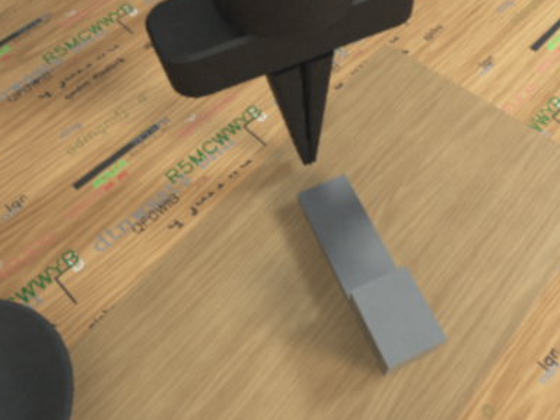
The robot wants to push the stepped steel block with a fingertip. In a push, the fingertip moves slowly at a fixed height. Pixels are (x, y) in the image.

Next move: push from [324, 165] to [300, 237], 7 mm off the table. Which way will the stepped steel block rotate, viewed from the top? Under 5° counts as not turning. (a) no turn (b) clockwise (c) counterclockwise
c

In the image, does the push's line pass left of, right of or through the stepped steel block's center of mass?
Left of it

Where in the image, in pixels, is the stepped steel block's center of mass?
[373, 284]

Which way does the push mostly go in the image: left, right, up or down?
down
